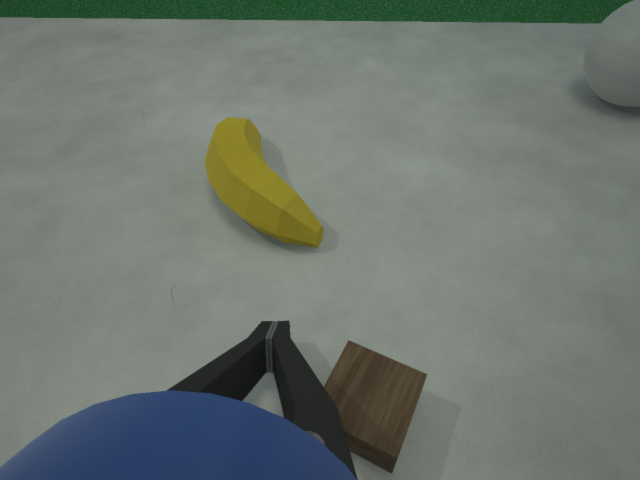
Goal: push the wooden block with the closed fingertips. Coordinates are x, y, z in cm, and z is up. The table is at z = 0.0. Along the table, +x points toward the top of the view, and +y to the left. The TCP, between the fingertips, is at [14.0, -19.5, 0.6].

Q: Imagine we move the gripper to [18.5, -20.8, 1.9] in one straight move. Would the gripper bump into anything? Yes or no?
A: No

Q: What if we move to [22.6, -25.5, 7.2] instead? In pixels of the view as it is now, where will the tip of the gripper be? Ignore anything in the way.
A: [421, 67]

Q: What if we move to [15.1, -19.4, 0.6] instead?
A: [276, 313]
